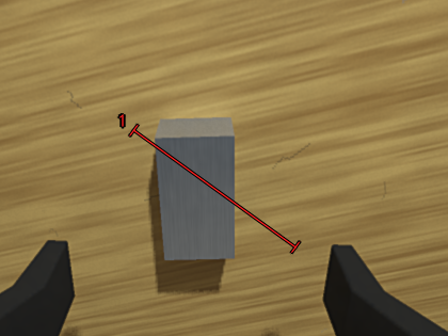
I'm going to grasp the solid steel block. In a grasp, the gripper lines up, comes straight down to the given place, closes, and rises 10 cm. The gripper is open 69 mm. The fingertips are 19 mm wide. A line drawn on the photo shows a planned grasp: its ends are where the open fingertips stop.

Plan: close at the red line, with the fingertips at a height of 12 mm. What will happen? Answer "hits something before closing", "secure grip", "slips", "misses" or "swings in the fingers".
secure grip
